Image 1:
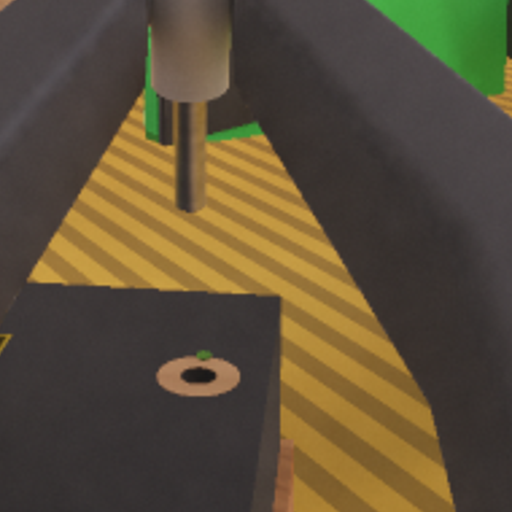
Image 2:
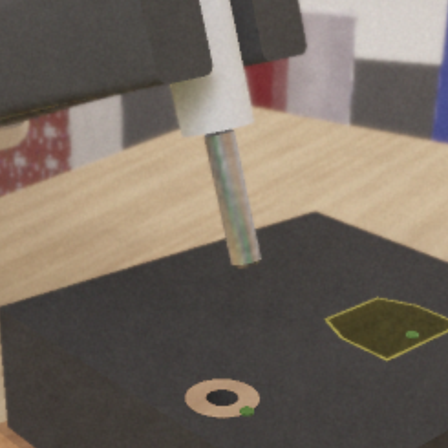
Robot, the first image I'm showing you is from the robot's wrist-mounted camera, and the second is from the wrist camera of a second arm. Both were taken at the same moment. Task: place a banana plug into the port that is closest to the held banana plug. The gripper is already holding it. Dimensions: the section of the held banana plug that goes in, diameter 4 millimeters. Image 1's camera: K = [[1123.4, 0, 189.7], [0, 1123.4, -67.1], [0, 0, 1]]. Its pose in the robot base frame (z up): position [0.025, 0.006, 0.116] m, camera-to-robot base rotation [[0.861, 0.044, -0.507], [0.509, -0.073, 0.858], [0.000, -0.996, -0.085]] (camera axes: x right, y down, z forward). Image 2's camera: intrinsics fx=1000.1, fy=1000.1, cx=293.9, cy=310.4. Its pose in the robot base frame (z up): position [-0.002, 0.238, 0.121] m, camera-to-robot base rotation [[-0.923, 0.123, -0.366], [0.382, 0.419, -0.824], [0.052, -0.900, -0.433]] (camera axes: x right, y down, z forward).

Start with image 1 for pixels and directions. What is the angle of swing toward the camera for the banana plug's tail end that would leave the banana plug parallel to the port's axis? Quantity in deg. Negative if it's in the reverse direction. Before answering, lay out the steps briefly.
If it were straight, the banana plug would be seen about 71° from end-on
It's seen about 54° from end-on
Its tail end leans 71 - 54 = 17° toward the camera, so its tip points away from the camera
So: -17
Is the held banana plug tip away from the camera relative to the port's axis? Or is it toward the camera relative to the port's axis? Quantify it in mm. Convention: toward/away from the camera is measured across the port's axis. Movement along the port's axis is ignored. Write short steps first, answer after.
Image 1: tip at (190, 206), port at (198, 376)
Image 2: tip at (247, 265), port at (222, 397)
Let g be the gap along the axis, d the offset away from image 1's camera, and s the offset to the right in image 1
s ≈ -1.1 mm
In image 1 it looks 19.9 mm out along the axis: 0.9 g + 0.44 d = 19.9
In image 2 it looks 2.8 mm across the axis (right is positive): 0.76 d - 0.64 s = 2.8
Solving: g = 20.8 mm, d = 2.8 mm
So: Away, 2.8 mm
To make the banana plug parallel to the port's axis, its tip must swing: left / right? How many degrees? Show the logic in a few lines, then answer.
Tip at (190, 206)
20 mm back along its center line: (190, 67)
If it were straight, that would be at (190, 50)
The difference has a component of 0.2 px right
At about 8.19 px/mm, that's 0.2 / 8.19 = 0.0 mm
Its tail end leans asin(0.0 / 20) = 0° that way
So: 0°
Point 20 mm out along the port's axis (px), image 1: (198, 220)
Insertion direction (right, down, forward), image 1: [0.00, 1.00, 0.09]
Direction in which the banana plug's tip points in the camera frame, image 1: [0.00, 0.92, 0.38]
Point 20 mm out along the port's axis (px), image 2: (225, 267)
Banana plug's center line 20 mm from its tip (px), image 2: (214, 113)
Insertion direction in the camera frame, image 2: [-0.05, 0.90, 0.43]
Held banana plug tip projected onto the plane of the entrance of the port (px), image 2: (242, 401)
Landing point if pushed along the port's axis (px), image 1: (190, 365)
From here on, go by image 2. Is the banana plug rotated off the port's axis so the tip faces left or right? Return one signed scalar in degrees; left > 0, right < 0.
-14
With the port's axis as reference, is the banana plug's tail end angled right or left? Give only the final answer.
Left
